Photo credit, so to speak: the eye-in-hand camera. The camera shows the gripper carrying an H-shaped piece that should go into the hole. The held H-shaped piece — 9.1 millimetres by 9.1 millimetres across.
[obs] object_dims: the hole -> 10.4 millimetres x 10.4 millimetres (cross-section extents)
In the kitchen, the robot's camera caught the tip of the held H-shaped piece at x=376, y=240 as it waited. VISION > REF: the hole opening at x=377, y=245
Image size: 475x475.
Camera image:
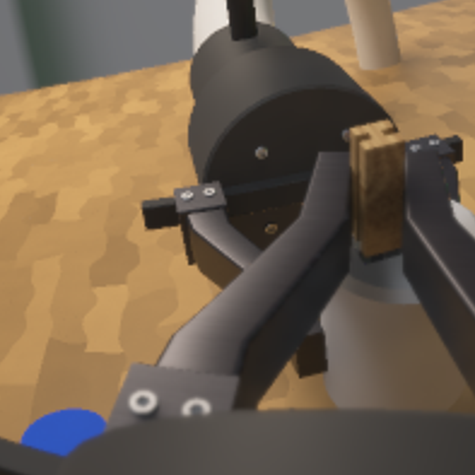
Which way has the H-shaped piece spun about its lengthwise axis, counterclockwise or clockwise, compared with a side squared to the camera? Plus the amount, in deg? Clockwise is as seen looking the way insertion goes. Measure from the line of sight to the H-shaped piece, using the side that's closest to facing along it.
counterclockwise, 22 degrees
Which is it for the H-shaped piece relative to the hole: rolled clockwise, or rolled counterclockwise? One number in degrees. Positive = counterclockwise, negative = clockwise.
0
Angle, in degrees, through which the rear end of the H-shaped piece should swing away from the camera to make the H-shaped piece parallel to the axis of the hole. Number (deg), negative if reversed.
0
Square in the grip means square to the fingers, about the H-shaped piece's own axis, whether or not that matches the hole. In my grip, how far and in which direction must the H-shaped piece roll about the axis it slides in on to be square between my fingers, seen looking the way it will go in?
23° clockwise
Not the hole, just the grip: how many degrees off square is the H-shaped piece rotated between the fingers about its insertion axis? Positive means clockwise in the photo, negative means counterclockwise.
-23°
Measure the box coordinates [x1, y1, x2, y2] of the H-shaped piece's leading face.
[352, 226, 400, 256]
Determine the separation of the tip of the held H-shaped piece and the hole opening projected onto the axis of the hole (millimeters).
1.7 mm
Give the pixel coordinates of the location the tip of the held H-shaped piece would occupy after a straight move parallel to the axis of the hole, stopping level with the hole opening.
x=376, y=245
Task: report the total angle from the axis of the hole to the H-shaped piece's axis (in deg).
0 degrees
